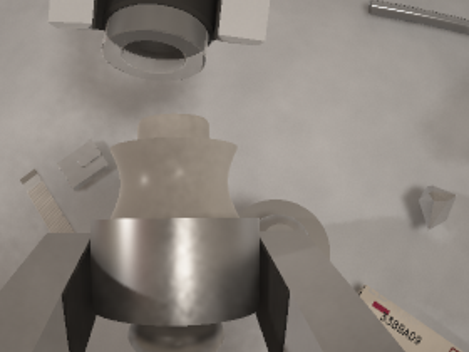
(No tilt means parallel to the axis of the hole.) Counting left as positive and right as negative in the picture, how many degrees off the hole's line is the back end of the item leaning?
-8°
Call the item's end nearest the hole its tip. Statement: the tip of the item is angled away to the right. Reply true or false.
false
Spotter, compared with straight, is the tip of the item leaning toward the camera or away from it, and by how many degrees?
Toward the camera, 7°
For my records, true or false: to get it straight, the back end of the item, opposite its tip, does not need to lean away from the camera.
True
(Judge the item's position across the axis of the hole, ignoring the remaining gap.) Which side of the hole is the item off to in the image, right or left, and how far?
Right, 7.7 mm
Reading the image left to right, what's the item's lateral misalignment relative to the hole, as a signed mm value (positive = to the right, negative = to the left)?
+7.7 mm
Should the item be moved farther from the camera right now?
Yes
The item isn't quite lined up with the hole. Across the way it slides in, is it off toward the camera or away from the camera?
toward
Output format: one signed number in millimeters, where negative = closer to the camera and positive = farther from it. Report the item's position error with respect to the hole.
-5.9
